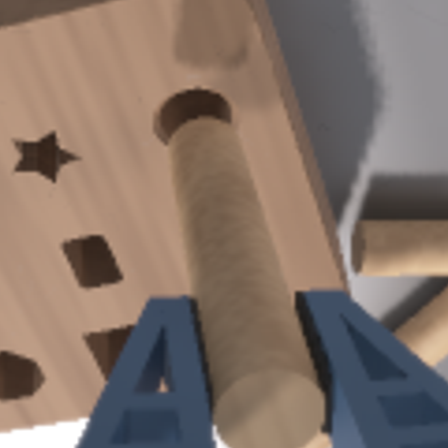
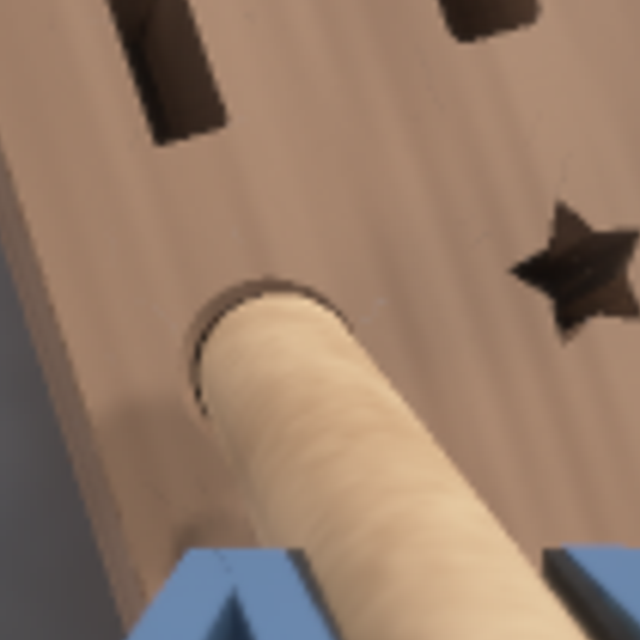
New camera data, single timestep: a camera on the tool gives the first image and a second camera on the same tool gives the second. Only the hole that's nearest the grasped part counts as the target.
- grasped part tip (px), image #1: (204, 151)
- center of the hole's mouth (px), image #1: (196, 121)
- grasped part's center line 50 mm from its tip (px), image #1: (239, 294)
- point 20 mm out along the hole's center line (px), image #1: (204, 200)
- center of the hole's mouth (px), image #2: (271, 371)
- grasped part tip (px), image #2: (279, 374)
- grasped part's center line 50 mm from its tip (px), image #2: (398, 583)
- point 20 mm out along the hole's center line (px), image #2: (310, 339)
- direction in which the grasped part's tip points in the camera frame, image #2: [0.00, -0.25, 0.97]
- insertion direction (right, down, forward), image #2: [-0.01, 0.07, 1.00]
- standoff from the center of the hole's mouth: 9.6 mm
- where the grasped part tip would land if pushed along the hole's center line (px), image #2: (262, 387)
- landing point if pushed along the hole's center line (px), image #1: (200, 115)
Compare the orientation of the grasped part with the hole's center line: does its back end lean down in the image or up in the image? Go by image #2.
down
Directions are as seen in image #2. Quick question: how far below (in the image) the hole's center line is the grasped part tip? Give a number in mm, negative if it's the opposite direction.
1.3
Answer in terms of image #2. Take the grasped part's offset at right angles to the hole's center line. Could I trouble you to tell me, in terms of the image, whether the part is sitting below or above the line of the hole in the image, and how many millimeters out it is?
Below, 1.3 mm
